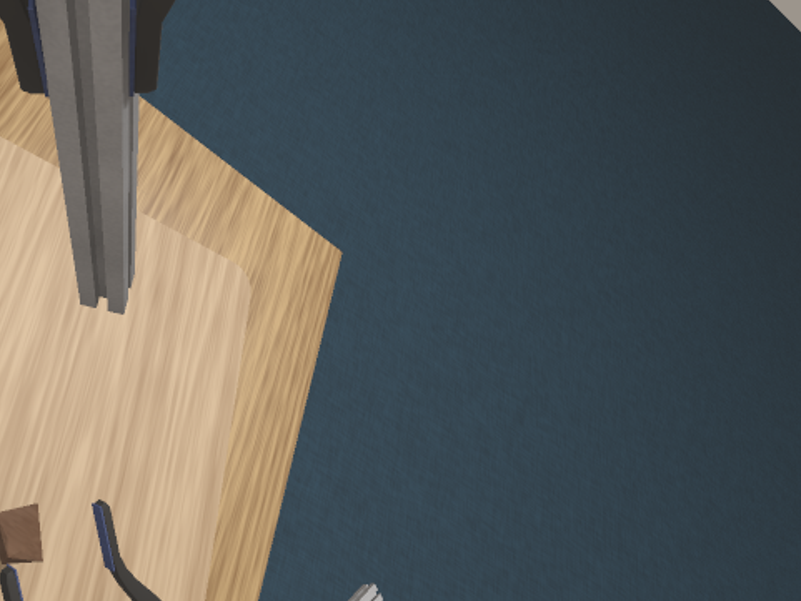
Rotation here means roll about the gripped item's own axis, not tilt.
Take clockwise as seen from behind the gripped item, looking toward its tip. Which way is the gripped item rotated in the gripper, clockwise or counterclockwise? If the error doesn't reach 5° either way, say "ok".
clockwise

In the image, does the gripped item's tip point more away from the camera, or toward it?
away

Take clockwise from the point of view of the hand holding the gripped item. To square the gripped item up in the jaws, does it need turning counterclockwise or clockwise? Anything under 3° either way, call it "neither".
counterclockwise
